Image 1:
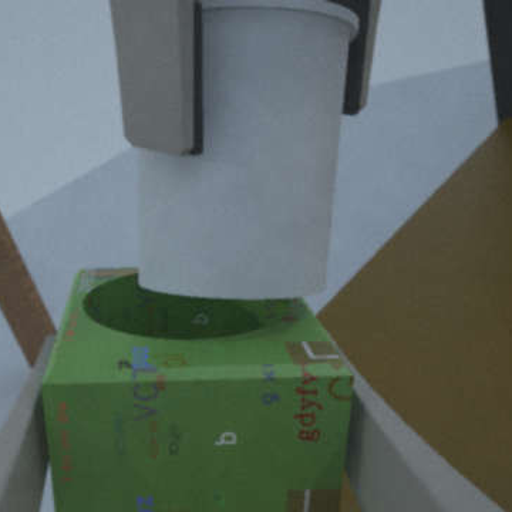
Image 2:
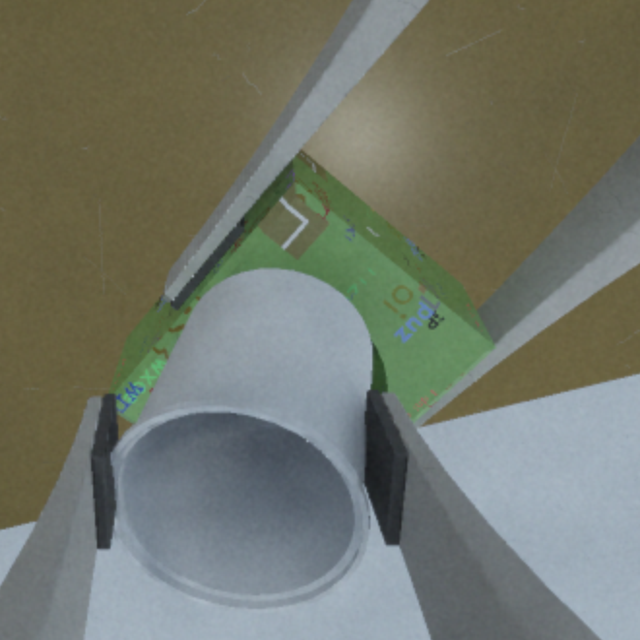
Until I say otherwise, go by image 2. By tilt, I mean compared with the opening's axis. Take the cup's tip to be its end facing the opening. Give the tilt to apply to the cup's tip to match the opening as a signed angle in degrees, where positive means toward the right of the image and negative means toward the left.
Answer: -9°
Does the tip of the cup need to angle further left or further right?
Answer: Further left
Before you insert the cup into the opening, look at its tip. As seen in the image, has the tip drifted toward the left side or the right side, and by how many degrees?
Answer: The right side, 9 degrees
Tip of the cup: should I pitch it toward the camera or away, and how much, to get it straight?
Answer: Away, 7°
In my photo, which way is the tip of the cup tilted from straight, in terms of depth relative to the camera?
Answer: Toward the camera
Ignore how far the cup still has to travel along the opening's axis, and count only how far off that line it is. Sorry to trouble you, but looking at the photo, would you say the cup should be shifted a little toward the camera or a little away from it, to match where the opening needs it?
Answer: away
